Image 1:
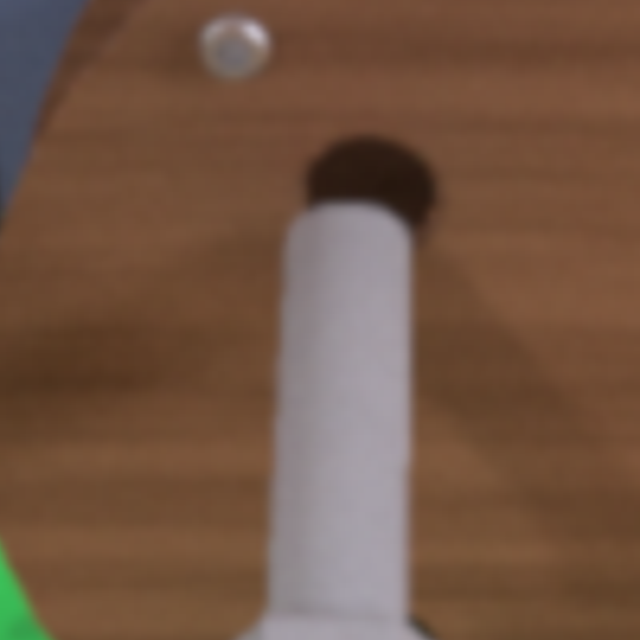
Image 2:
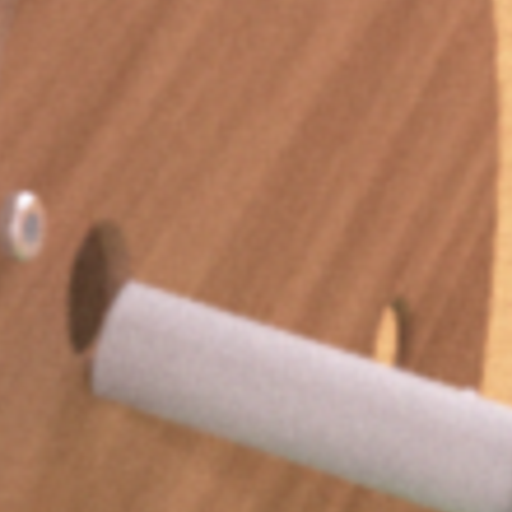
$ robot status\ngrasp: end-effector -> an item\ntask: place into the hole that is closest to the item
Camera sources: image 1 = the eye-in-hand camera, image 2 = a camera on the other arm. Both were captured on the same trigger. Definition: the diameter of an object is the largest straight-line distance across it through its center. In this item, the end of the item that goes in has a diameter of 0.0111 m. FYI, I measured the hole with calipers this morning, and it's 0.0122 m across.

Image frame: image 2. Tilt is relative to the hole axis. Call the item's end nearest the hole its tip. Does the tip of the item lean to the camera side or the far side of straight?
It leans to the camera side, by 11°.

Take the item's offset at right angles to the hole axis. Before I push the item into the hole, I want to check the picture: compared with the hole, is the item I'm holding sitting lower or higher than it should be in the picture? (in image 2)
lower

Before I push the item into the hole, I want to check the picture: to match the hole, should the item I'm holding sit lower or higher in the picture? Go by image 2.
higher

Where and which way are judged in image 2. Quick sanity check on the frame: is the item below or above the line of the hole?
Below

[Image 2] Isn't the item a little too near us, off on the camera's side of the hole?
No

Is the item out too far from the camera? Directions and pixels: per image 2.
Yes

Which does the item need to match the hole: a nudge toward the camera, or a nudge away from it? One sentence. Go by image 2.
It needs a nudge toward the camera.

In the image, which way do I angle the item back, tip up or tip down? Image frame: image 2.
Tip down

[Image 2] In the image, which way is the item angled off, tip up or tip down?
Tip up
